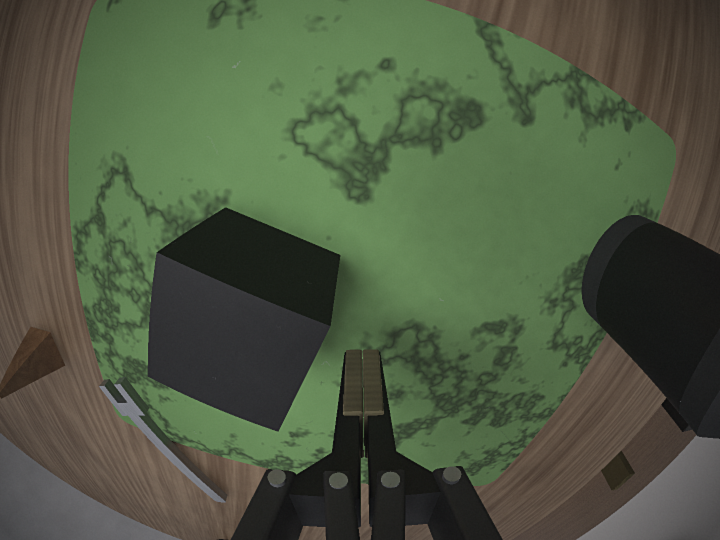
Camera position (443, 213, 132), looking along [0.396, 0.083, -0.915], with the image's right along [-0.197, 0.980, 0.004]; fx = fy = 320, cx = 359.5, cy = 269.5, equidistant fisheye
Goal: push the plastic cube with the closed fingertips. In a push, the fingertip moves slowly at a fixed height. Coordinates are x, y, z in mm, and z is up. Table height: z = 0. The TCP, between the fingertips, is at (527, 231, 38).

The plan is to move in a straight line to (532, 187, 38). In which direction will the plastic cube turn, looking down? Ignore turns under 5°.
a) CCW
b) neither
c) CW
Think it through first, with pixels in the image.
The push goes from (362, 374) to (250, 364).
In the image, it goes mostly left.
The center of mass is at (245, 313). Projected to the push's height, it's at (237, 328).
The push's line passes below the center of mass.
Pushing left, below the center of mass, turns it clockwise.
Answer: c
